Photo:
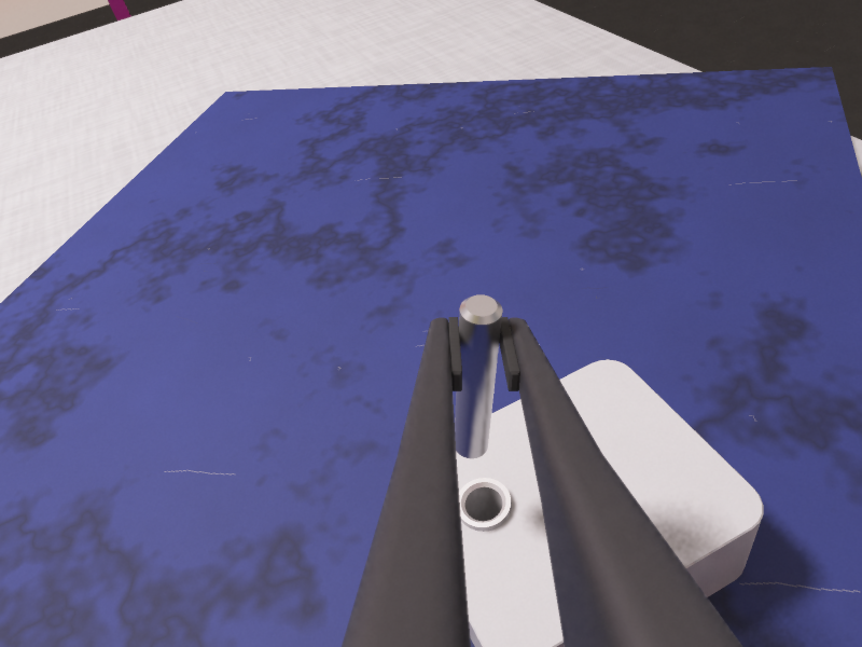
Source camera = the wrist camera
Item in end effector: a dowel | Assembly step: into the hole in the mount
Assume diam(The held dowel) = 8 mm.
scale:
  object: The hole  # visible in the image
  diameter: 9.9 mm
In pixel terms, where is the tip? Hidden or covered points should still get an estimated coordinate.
(470, 446)
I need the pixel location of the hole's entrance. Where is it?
(483, 501)
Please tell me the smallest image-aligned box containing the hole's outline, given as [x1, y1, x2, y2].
[464, 485, 502, 519]
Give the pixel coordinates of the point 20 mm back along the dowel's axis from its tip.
(474, 392)
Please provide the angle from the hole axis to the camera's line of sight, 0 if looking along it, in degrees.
30.9
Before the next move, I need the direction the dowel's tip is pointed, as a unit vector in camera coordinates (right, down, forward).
[0.00, 0.71, 0.70]
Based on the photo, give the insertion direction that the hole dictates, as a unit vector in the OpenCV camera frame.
[0.17, 0.71, 0.68]
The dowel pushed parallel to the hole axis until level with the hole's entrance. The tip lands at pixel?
(483, 501)
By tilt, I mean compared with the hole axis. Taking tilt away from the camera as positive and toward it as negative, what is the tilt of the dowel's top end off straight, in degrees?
-2.1°
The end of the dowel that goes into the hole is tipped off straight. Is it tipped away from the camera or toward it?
away
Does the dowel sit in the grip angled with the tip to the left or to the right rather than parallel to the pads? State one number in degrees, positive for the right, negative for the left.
0.0
